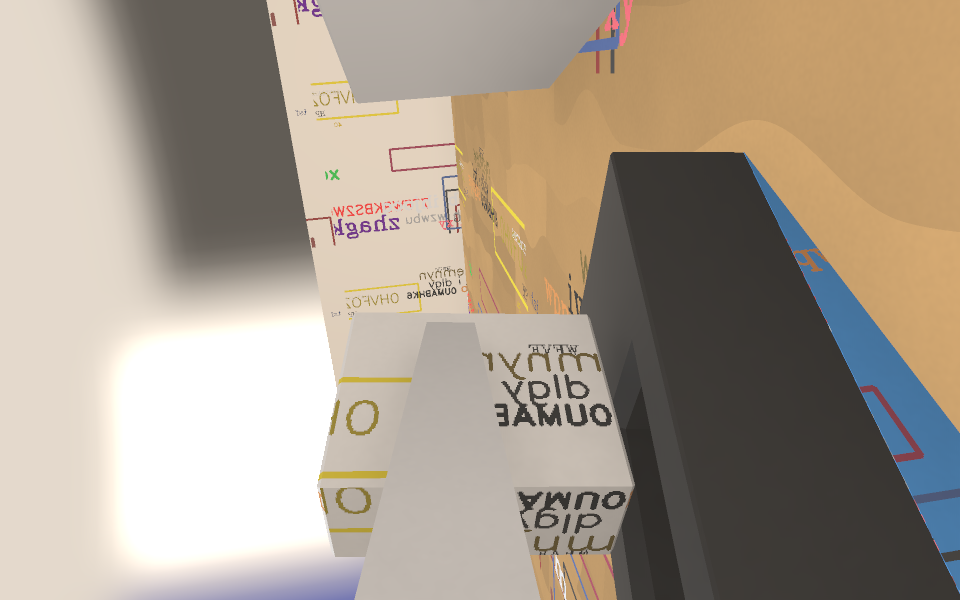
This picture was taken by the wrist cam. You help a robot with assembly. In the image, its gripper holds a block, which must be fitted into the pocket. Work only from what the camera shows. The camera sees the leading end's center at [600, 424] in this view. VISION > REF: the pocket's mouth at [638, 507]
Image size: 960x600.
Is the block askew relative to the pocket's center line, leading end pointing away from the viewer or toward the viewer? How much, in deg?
3.1° away

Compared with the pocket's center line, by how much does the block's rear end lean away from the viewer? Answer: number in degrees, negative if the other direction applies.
-3.1

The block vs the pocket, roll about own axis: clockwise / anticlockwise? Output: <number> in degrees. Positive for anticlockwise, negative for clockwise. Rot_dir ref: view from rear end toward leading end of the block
9.7

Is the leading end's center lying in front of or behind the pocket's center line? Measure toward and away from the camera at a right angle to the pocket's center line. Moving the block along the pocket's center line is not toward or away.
Behind

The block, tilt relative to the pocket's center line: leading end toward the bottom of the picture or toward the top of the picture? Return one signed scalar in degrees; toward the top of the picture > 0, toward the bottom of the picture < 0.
0.5
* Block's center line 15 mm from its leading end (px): [469, 424]
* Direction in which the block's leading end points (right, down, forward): [1.00, 0.01, 0.05]
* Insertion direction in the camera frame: [1.00, 0.01, -0.01]
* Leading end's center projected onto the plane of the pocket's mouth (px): [628, 424]
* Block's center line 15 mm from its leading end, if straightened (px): [468, 423]
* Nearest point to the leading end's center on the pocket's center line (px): [608, 506]
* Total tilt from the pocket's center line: 3.1°
